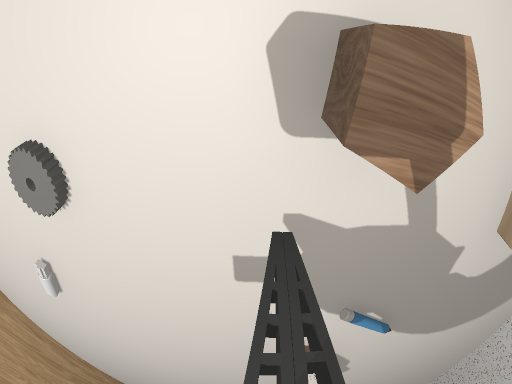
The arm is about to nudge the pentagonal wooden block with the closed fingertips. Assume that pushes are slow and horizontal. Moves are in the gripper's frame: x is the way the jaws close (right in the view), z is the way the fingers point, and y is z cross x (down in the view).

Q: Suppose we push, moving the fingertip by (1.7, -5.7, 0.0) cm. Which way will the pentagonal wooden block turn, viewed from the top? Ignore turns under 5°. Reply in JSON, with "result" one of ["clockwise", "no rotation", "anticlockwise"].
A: {"result": "clockwise"}

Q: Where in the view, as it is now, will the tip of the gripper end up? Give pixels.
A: (346, 103)

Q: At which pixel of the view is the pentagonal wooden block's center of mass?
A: (405, 98)

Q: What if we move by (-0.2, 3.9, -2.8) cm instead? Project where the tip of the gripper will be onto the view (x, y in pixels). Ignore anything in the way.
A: (272, 335)

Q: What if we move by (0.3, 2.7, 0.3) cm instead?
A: (283, 270)

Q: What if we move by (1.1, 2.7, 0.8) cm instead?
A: (297, 264)

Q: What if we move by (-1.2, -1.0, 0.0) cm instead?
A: (254, 217)
